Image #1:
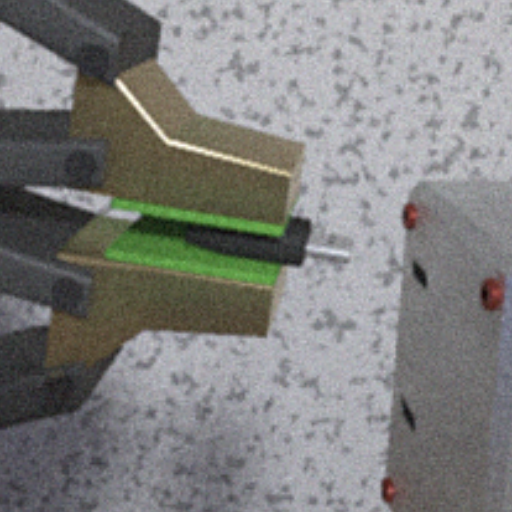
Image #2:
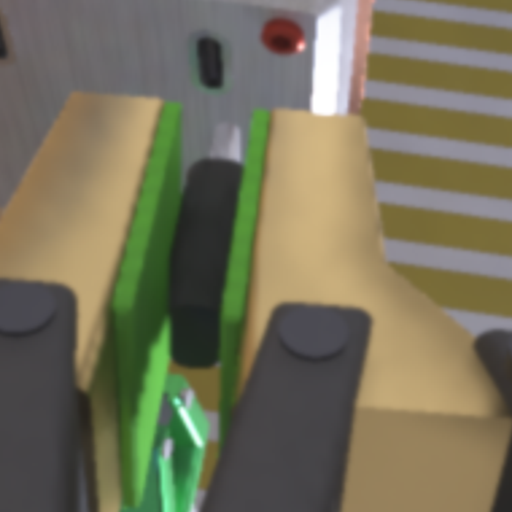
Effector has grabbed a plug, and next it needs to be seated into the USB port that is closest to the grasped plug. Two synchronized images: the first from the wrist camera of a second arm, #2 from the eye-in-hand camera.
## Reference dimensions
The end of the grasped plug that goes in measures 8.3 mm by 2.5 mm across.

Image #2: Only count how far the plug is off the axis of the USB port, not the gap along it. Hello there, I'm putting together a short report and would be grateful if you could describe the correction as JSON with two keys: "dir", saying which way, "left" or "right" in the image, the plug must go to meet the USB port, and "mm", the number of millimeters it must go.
{"dir": "left", "mm": 4.0}
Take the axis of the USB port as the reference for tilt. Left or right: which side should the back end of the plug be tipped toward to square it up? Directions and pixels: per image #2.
Left
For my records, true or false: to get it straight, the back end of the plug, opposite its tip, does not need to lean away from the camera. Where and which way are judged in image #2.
False
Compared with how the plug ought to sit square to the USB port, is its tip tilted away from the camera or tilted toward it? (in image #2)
Away from the camera
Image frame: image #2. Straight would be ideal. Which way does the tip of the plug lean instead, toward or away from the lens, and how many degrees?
Away from the lens, 17°
